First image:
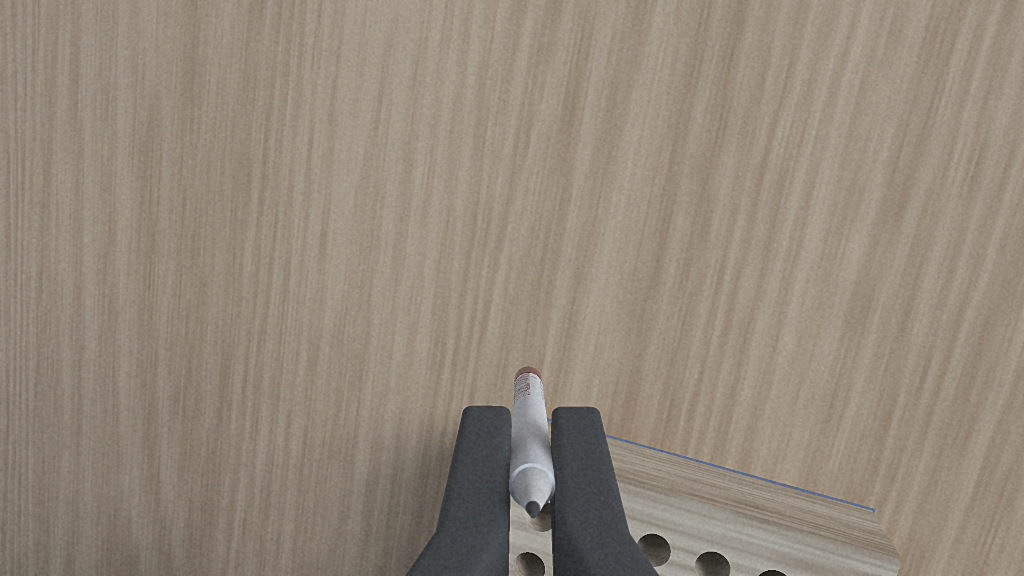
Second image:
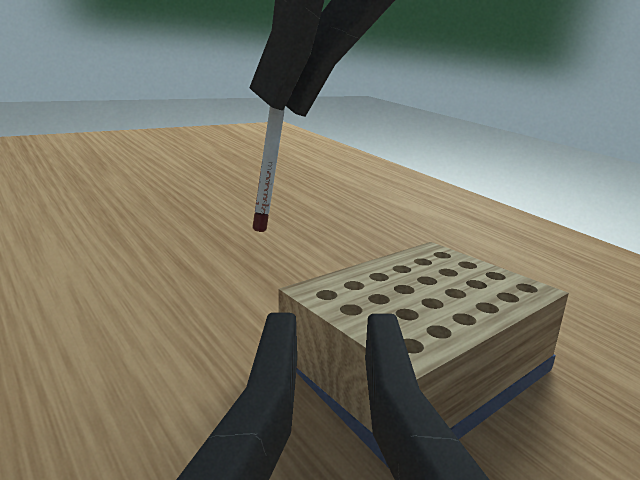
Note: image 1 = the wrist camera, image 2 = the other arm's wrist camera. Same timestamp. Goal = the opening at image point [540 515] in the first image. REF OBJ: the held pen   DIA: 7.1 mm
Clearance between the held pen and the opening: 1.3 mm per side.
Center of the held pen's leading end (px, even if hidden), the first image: [527, 379]
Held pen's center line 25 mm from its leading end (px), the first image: [528, 401]
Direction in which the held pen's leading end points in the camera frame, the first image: [0.01, -0.08, 1.00]
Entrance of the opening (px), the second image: [326, 294]
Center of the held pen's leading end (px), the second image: [259, 230]
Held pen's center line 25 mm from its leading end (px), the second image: [266, 180]
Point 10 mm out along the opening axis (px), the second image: [327, 274]
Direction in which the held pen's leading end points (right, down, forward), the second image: [-0.17, 0.97, 0.18]
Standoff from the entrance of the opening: 19.5 mm
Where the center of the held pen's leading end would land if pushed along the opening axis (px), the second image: [259, 267]
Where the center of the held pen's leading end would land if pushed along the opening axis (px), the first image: [542, 365]
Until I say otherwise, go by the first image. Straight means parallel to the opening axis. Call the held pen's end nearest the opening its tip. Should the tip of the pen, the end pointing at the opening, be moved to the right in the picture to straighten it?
Yes
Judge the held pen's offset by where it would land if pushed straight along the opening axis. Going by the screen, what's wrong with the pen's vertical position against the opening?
It's high
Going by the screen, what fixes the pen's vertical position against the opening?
Bring it lower
